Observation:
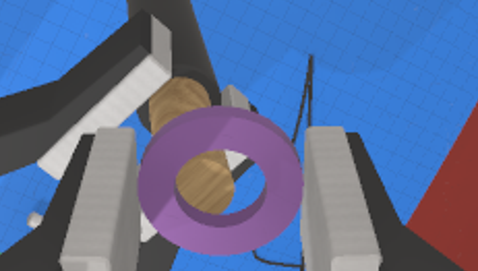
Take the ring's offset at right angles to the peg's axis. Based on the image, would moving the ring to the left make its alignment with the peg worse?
No
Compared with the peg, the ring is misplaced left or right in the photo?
Right
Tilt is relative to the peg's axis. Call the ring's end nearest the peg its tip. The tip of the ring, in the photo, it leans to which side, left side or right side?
right
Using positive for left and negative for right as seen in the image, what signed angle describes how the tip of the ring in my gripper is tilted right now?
-8°
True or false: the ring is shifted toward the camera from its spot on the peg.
True
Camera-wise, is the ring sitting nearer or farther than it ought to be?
nearer
